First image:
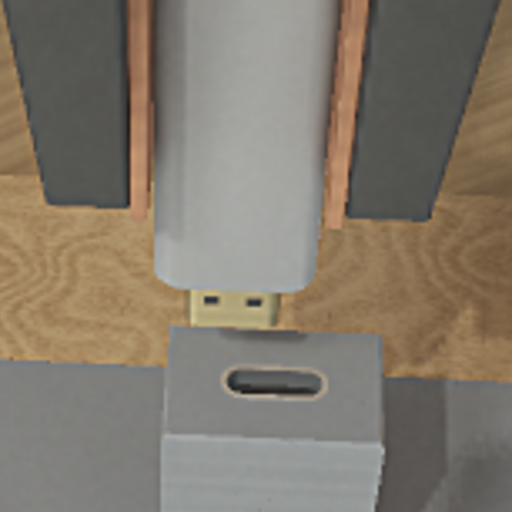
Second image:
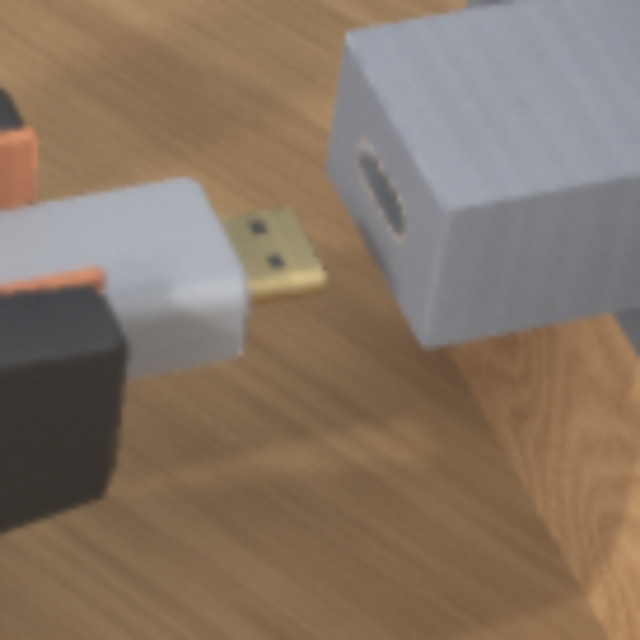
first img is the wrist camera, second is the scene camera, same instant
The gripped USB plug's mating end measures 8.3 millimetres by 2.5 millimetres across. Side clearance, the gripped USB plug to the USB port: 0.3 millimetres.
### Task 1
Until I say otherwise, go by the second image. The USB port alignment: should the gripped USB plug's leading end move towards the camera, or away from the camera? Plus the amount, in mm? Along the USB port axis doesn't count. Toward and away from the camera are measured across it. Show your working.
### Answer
The second image: tip at (307, 248), USB port at (381, 189)
The first image: tip at (232, 319), USB port at (274, 382)
Let g be the gap along the axis, d the offset away from the second image's camera, and s the offset downward in the second image
s ≈ 3.3 mm
In the second image it looks 6.0 mm out along the axis: 0.94 g + 0.35 d = 6.0
In the first image it looks -4.2 mm across the axis (right is positive): 0.66 d - 0.75 s = -4.2
Solving: g = 7.4 mm, d = -2.6 mm
=> 2.6 mm away
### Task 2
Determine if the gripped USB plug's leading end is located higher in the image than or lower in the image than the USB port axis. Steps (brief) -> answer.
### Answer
Tip at (307, 248), USB port at (381, 189)
Gap along the axis ≈ 7.4 mm
Pushed straight in, it lands at (402, 231)
Its miss has a component of 44.5 px down in the image
Scale that way ≈ 13.59 px/mm
Offset = 44.5 / 13.59 = 3.3 mm
=> lower
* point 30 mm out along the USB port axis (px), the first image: (297, 108)
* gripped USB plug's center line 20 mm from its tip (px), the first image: (241, 131)
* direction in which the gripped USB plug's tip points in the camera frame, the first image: [-0.01, 0.57, 0.82]
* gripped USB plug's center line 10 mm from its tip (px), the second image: (178, 273)
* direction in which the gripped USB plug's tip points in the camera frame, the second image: [0.97, -0.18, 0.18]
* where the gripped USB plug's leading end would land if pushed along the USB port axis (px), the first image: (229, 377)
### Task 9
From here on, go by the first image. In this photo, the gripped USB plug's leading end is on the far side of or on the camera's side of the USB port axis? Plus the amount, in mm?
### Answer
0.3 mm to the far side
